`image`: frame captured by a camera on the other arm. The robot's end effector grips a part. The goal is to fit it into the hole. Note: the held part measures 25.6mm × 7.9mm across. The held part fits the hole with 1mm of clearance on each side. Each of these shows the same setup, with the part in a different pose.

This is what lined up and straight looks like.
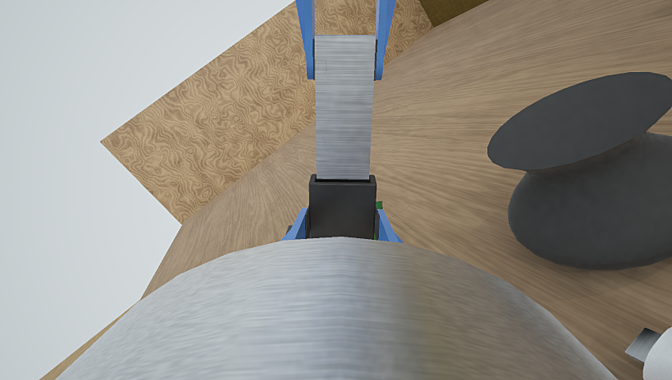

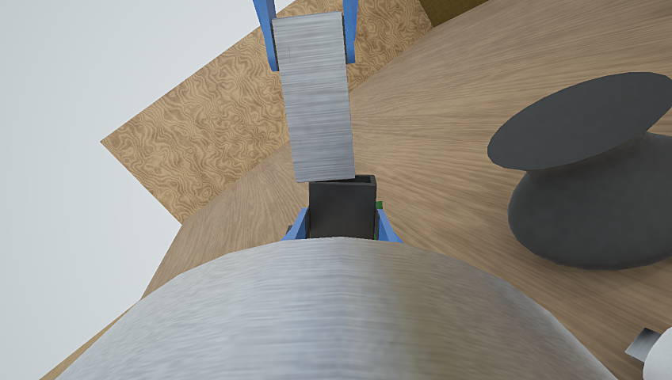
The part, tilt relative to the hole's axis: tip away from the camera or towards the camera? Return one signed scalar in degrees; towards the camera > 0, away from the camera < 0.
1
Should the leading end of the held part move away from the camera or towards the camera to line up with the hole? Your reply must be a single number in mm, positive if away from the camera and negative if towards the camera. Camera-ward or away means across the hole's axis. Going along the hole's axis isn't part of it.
18
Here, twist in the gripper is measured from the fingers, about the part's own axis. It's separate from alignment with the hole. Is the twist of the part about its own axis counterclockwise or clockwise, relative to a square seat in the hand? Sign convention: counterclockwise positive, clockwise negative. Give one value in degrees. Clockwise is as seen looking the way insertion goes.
0
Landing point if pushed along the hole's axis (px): x=326, y=192

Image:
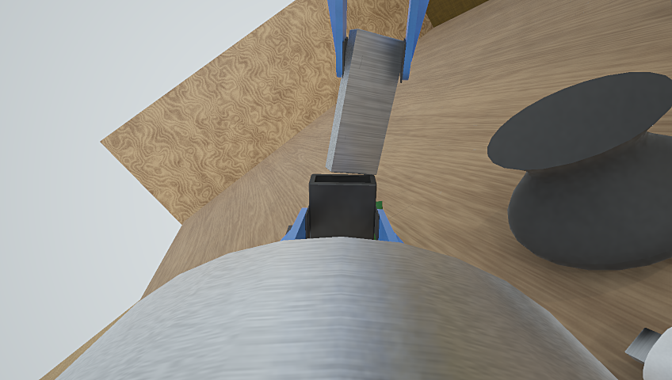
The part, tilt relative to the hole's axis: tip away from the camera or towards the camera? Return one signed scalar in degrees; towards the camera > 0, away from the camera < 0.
4
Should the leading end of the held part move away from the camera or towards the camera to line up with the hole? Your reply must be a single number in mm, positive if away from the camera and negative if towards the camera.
-5
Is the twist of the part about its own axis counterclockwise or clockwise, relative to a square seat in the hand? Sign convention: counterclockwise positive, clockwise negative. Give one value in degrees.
30
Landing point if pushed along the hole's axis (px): x=351, y=176

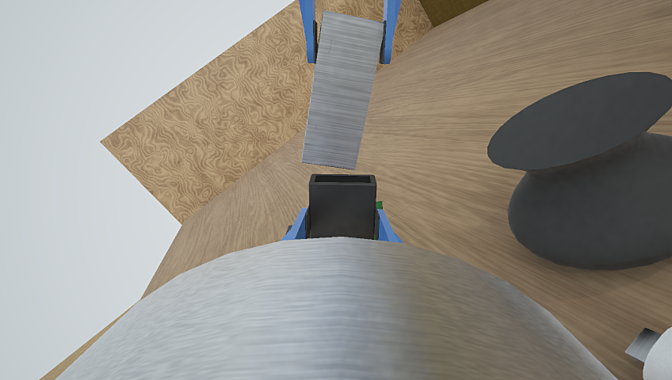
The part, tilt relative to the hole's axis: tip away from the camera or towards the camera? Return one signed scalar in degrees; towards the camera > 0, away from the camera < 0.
0
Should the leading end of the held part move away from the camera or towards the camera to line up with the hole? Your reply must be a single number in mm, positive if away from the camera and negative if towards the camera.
3
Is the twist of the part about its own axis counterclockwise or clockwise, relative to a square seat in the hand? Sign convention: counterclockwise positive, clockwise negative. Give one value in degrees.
7
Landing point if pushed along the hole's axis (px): x=328, y=180

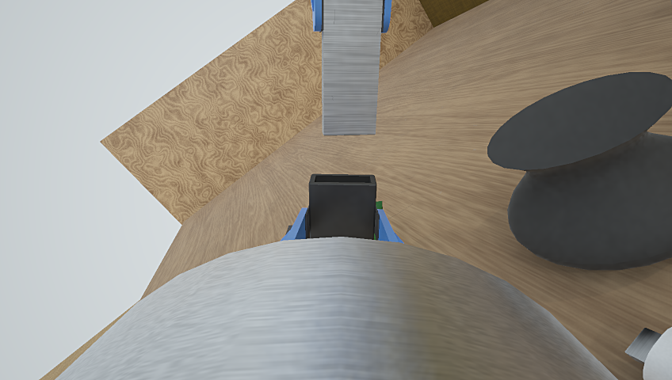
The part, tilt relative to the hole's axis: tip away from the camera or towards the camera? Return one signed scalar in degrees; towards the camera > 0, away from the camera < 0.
0
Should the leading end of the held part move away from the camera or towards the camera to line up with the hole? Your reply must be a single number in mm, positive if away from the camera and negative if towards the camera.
-8
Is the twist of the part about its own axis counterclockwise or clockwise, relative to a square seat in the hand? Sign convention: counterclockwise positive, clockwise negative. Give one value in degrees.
0
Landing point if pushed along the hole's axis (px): x=347, y=173

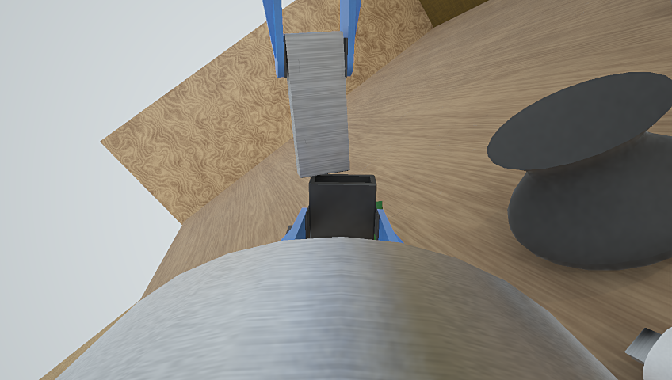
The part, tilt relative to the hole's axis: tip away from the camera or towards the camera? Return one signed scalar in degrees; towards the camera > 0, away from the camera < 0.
0
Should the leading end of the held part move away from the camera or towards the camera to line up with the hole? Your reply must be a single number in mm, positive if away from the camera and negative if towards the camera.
-4
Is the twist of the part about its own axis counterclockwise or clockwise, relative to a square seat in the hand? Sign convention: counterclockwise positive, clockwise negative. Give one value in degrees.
2
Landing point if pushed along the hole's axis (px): x=323, y=176

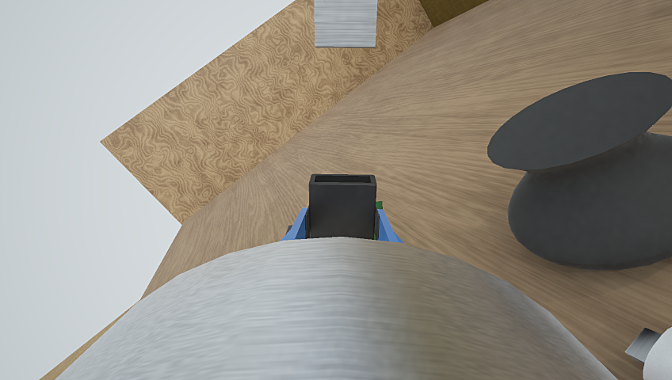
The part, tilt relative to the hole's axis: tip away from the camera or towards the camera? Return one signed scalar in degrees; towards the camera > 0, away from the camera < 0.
0
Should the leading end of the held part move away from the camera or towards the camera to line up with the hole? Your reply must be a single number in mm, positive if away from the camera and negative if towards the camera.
0
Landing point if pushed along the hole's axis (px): x=342, y=178

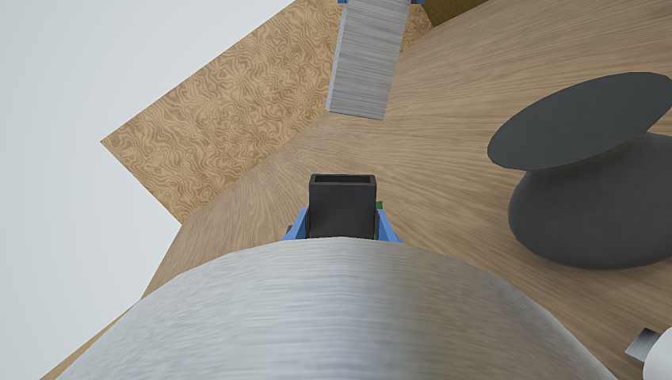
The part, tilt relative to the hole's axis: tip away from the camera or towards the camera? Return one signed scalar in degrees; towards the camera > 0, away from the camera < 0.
3
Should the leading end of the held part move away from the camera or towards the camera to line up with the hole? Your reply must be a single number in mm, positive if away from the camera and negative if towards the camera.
4
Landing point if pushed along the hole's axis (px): x=352, y=181
